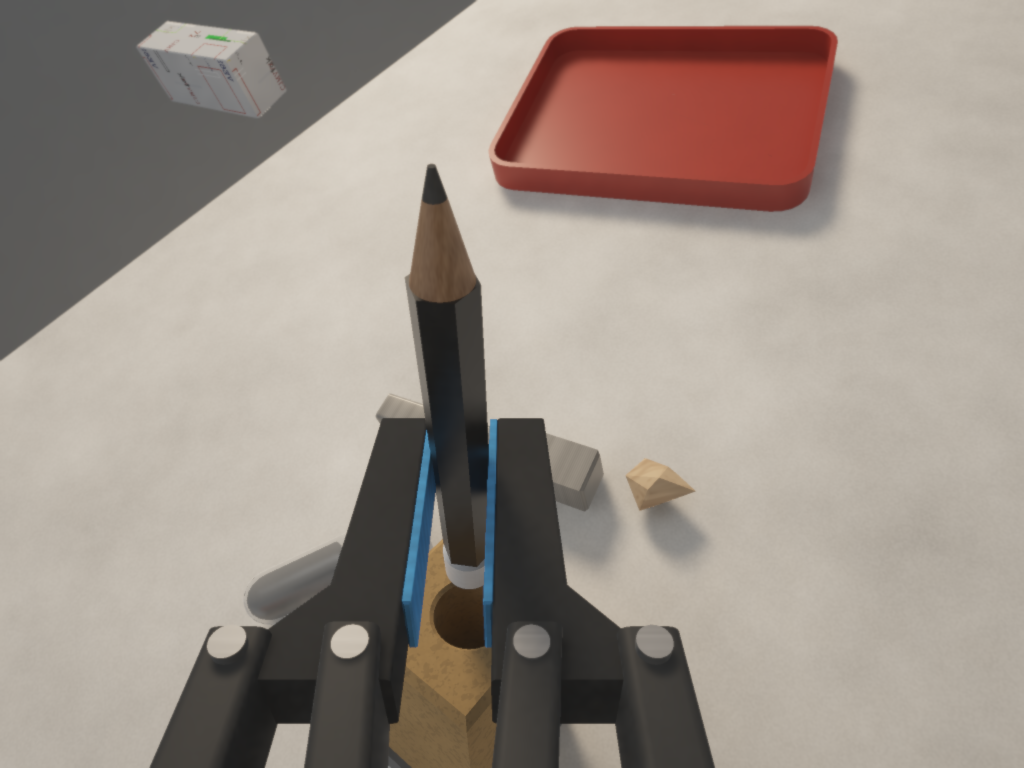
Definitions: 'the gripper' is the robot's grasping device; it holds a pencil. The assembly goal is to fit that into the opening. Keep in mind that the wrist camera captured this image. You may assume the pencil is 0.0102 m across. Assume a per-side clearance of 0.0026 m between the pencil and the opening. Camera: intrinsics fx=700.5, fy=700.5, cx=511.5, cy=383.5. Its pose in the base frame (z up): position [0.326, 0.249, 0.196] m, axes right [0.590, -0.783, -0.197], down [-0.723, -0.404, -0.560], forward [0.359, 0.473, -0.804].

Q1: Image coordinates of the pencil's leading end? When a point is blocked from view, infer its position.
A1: [470, 568]
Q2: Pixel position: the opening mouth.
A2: [470, 612]
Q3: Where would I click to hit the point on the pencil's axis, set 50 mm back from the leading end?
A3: [454, 408]
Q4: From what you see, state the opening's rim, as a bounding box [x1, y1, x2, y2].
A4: [433, 580, 507, 647]
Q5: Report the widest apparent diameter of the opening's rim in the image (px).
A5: 75 px
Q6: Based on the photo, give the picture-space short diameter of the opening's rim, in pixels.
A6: 66 px
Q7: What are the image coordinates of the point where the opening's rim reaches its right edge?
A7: [507, 609]
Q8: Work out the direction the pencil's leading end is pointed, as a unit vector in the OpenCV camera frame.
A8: [0.01, 0.69, 0.72]
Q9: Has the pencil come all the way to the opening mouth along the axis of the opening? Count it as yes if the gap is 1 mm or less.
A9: no
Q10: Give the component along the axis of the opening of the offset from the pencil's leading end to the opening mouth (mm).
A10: 6.6 mm
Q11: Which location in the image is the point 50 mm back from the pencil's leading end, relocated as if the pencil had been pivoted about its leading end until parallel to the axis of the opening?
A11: [458, 385]
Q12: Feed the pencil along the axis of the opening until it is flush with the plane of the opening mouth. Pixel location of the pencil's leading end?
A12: [471, 586]
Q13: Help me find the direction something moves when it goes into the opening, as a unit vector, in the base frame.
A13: [-0.31, 0.00, -0.95]
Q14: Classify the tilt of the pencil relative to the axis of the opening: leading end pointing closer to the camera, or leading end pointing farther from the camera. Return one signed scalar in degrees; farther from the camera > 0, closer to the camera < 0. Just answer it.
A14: 6
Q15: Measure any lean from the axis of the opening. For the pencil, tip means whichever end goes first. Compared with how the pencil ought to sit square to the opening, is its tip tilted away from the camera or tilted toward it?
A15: Away from the camera
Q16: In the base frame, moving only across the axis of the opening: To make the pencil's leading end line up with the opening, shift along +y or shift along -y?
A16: -y
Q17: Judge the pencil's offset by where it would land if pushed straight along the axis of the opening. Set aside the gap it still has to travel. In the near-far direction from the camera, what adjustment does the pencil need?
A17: Move it nearer the camera.
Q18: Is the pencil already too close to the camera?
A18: No
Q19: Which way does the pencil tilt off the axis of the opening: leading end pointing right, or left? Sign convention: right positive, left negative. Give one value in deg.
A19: 1
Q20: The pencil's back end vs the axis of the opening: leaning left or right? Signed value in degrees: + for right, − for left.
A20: -1
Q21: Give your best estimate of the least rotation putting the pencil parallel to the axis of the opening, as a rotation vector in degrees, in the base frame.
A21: [-3, 5, 1]
